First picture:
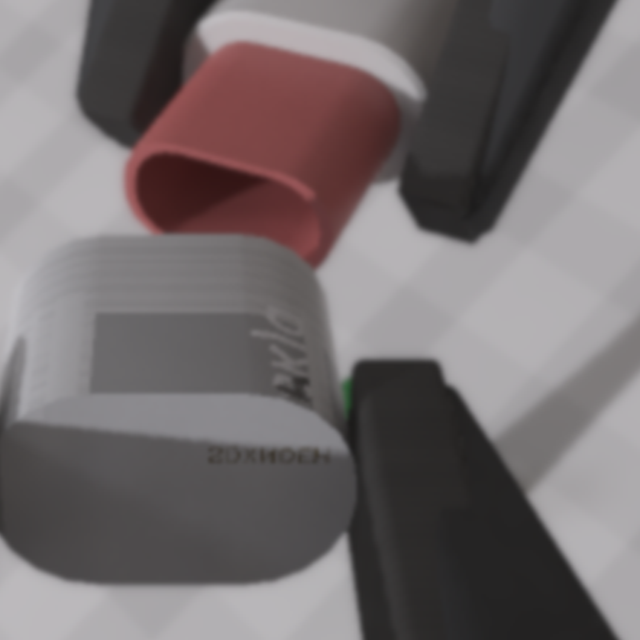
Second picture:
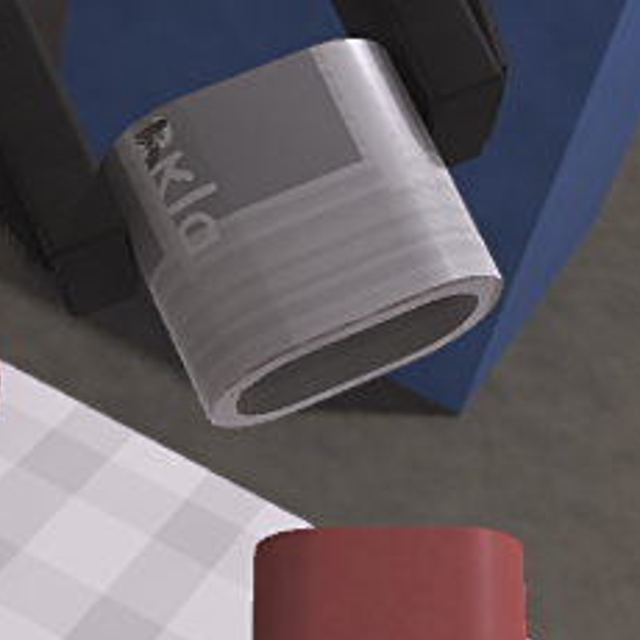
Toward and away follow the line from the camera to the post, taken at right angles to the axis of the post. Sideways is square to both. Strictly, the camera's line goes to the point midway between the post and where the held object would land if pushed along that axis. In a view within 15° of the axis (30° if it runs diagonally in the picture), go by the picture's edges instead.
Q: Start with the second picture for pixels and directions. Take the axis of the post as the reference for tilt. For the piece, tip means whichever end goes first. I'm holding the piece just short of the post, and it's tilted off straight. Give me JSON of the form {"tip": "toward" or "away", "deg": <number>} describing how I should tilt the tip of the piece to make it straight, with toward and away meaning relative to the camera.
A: {"tip": "toward", "deg": 10}

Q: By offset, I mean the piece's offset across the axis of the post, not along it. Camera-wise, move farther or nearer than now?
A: Farther

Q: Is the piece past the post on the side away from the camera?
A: No

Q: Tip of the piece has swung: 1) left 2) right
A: 2

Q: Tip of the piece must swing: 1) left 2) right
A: 1

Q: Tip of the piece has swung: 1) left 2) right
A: 2

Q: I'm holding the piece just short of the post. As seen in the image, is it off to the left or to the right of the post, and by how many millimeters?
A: To the left, 2 mm

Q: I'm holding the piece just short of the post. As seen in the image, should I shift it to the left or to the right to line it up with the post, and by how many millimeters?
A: To the right, 2 mm
